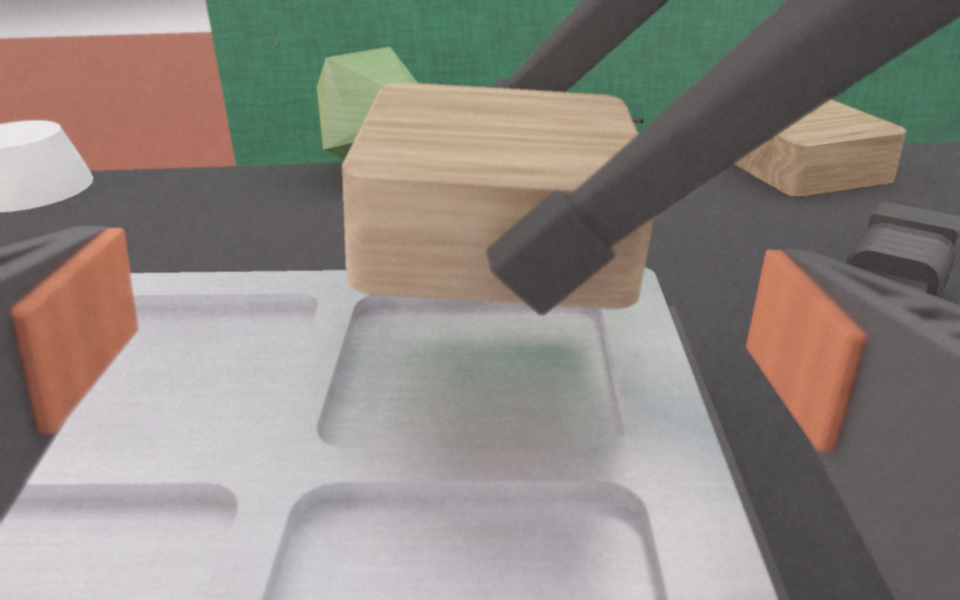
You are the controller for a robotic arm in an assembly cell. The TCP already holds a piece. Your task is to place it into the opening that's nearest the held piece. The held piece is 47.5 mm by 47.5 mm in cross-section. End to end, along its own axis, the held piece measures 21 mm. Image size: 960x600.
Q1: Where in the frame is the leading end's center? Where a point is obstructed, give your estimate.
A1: (494, 237)
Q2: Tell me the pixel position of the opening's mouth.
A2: (474, 357)
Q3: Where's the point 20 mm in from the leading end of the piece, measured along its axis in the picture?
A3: (501, 133)
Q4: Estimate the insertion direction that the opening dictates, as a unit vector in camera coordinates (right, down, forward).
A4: [0.03, 0.88, 0.48]
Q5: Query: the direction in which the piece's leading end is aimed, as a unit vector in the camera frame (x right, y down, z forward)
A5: [-0.05, 0.86, 0.50]
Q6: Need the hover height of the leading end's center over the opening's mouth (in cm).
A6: 2.06 cm
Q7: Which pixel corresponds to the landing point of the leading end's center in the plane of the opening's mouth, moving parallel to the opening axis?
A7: (496, 332)
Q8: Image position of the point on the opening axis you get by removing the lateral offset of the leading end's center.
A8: (470, 259)
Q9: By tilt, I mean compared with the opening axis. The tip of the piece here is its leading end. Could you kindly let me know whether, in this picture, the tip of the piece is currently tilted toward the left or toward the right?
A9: The tip is tilted toward the left.
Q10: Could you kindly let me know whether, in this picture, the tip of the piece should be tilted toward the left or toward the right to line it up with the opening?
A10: The tip should be tilted toward the right.
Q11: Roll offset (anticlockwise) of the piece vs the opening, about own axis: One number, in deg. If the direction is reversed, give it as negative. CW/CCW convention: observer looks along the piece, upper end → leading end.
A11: -0.7
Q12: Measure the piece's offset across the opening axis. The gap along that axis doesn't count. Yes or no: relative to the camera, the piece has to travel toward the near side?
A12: Yes
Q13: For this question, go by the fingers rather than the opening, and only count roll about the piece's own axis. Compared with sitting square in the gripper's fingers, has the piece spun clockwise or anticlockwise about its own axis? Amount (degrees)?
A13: clockwise, 8.5 degrees
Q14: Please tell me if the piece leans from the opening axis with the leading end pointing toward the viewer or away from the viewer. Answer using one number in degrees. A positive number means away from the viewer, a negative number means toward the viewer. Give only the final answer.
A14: 1.5
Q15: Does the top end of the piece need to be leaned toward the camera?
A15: No
